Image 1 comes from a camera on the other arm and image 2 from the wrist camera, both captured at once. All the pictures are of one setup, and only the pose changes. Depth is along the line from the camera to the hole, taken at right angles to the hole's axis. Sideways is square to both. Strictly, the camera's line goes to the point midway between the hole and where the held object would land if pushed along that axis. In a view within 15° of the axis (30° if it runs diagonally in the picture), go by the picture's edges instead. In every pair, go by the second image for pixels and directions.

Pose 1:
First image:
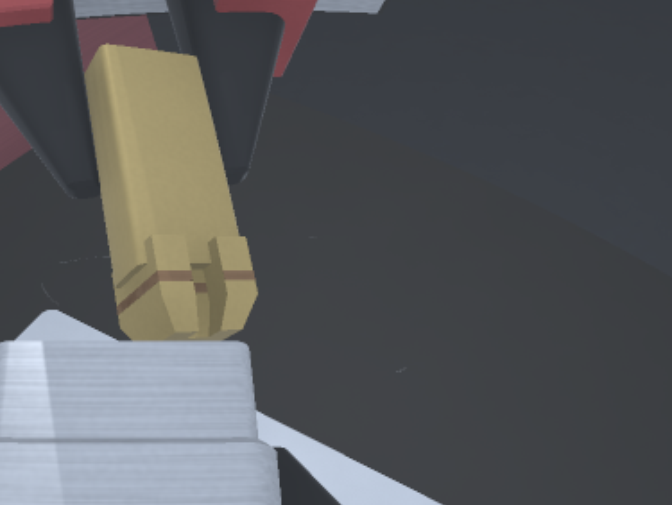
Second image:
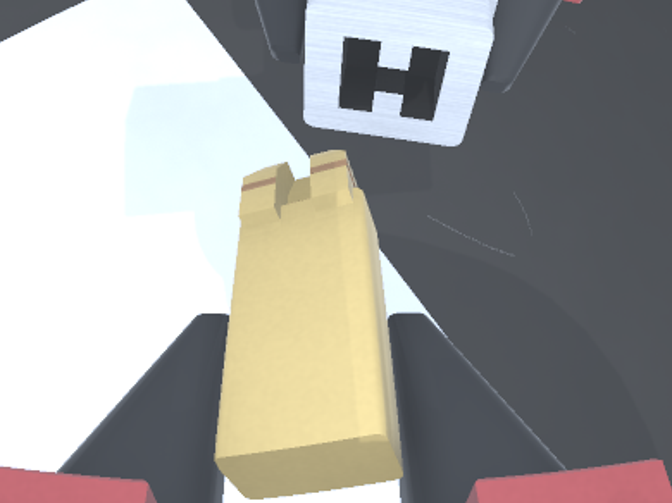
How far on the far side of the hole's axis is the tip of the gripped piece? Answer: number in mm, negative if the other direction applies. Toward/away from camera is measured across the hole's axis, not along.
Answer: 10

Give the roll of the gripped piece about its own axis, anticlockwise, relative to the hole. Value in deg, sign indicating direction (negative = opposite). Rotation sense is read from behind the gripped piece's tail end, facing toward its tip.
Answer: 20

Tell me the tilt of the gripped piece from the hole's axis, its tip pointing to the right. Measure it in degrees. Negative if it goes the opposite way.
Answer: -8

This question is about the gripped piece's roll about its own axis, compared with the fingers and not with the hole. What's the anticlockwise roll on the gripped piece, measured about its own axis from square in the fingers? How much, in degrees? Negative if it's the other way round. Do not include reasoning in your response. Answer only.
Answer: 17

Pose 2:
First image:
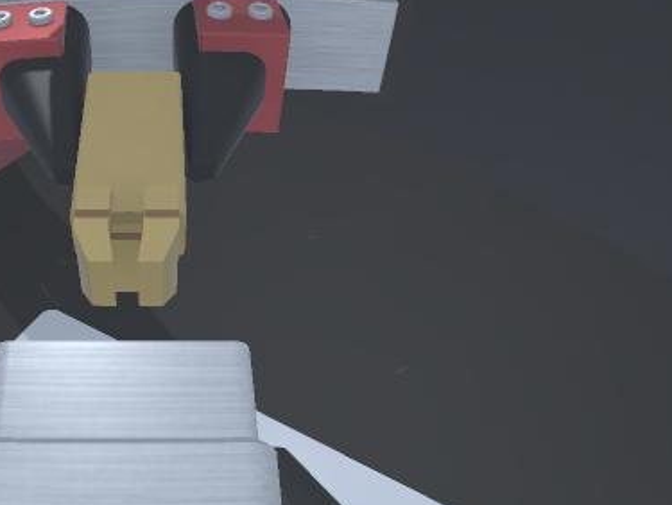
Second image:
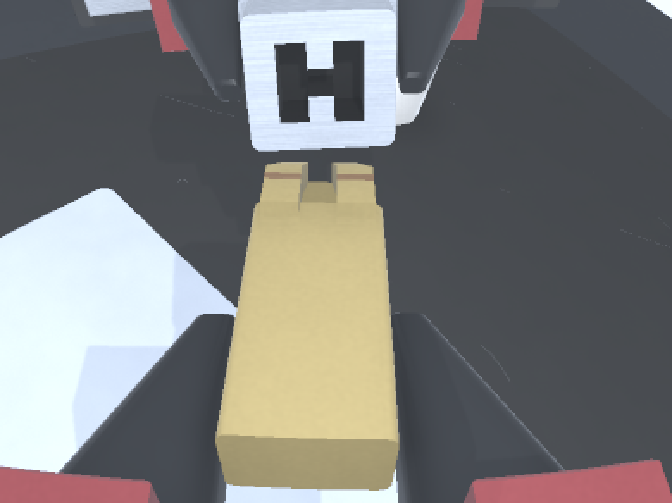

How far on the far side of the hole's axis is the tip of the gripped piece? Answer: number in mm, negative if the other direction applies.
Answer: 8

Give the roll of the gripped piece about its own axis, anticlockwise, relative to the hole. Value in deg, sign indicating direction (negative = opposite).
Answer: -2

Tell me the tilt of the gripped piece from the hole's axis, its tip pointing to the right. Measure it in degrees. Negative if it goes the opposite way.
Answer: 2

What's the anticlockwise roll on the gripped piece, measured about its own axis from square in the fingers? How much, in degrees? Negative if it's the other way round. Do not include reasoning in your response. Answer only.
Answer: 0

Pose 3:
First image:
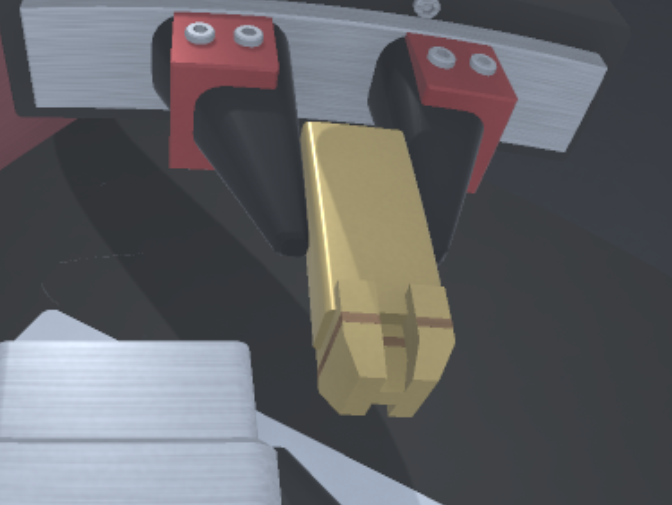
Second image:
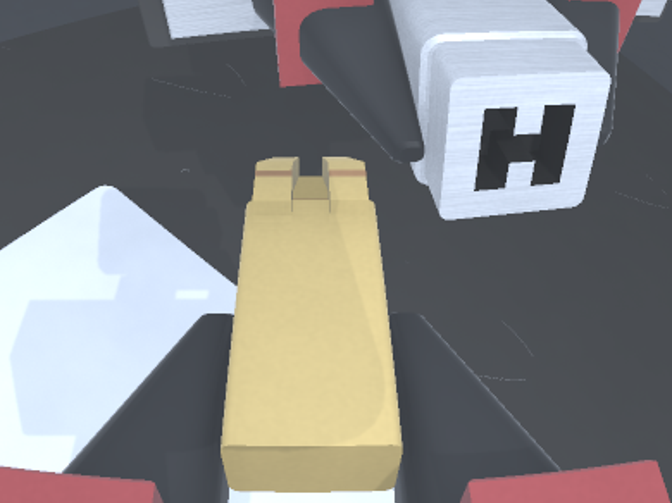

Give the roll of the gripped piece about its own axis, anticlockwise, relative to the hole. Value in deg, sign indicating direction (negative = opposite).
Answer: -2

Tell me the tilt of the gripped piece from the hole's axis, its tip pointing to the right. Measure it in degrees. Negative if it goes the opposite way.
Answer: 5

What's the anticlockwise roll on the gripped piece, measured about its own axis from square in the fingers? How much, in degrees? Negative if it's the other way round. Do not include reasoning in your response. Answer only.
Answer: 0

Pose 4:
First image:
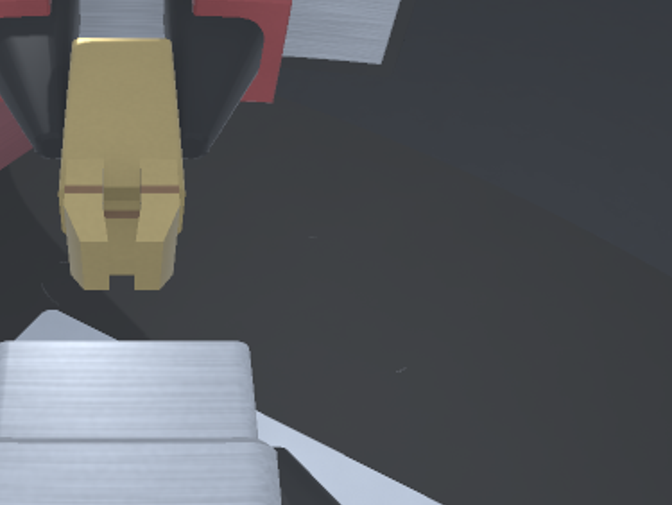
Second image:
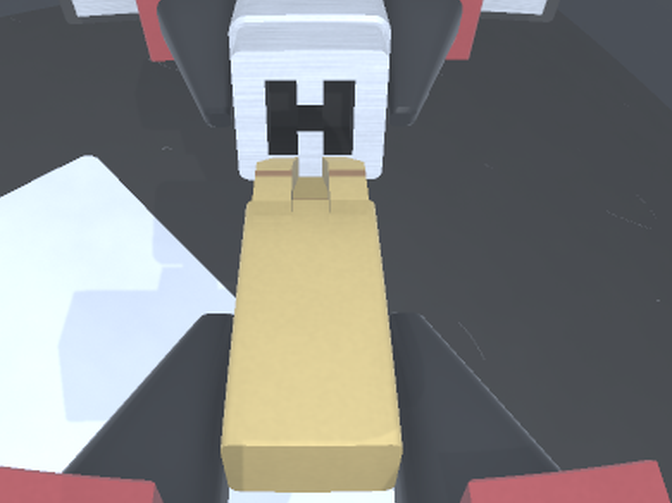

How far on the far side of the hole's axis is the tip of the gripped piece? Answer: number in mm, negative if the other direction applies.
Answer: 0

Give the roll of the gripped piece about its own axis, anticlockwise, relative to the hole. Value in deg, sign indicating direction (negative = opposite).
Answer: 0

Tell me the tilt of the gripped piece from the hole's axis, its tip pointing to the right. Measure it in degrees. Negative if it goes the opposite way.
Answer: 0

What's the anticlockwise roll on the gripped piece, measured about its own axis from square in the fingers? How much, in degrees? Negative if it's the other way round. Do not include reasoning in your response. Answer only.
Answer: 0

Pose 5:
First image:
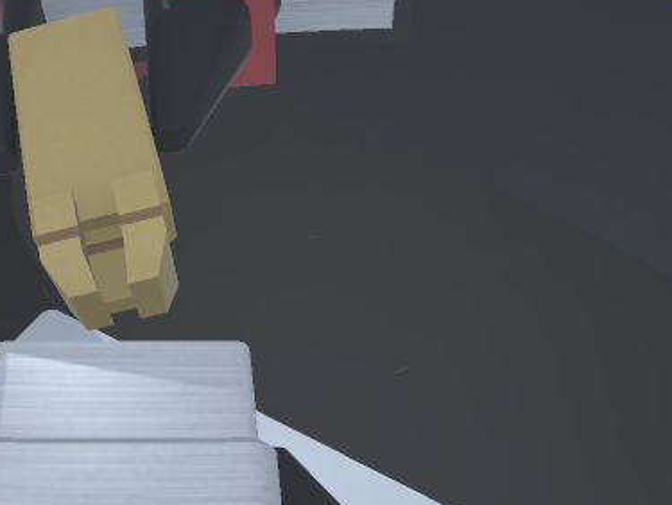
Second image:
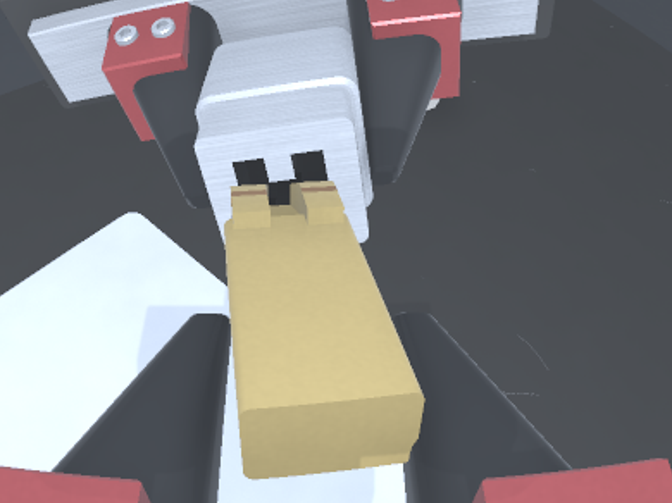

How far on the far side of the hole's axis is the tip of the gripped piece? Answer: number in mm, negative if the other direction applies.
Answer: -3

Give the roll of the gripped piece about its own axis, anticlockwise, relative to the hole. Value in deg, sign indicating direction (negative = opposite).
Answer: -11

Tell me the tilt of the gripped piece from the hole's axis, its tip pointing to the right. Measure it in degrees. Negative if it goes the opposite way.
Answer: -8

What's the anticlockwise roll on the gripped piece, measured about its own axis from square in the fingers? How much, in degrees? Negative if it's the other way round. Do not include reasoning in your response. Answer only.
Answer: -1
